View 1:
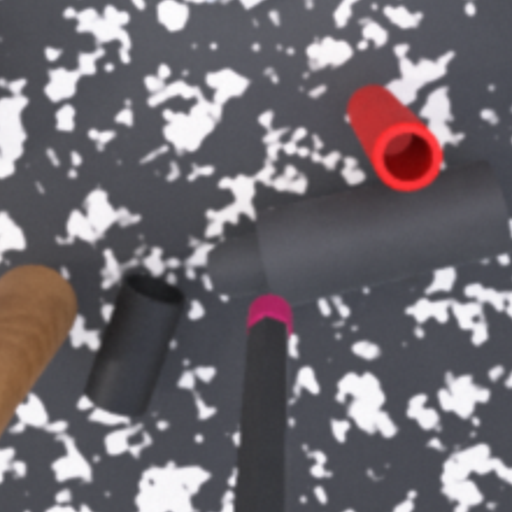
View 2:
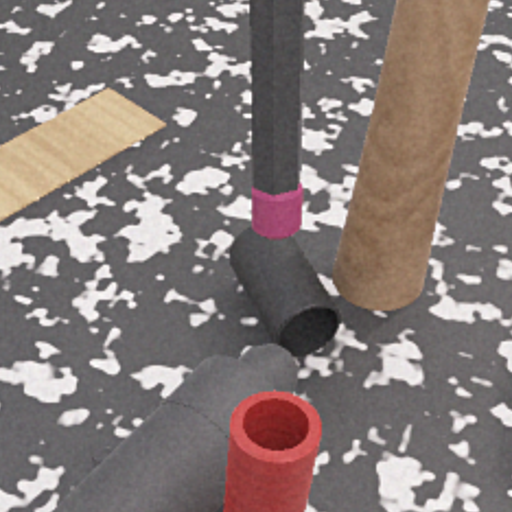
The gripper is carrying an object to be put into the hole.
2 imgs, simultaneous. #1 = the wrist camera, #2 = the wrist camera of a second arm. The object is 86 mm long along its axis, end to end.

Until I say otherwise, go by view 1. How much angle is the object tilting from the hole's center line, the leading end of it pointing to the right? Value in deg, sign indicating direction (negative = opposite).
3.8

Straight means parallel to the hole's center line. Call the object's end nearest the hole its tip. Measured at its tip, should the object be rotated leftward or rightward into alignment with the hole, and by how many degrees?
Leftward, 3.8°

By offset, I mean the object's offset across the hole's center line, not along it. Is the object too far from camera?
Yes

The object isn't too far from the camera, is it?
Yes, it is.

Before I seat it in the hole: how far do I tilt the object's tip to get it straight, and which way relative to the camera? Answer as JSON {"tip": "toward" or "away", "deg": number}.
{"tip": "away", "deg": 8.2}

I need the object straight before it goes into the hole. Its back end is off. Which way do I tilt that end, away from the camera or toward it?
Toward the camera.
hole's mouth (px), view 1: (408, 157)
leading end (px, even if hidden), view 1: (270, 311)
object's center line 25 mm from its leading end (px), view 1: (267, 386)
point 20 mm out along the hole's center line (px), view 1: (425, 180)
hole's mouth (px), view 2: (276, 424)
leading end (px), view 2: (276, 229)
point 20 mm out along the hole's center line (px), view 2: (289, 326)
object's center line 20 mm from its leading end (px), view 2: (277, 113)
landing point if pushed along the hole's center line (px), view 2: (275, 240)
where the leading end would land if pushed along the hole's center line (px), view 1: (270, 307)

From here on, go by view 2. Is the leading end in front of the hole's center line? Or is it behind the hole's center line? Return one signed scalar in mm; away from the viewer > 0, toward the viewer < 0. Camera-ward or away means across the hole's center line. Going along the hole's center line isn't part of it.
40.0

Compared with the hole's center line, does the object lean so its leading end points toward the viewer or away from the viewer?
toward

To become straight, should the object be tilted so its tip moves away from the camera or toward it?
It should be tilted so its tip moves away from the camera.
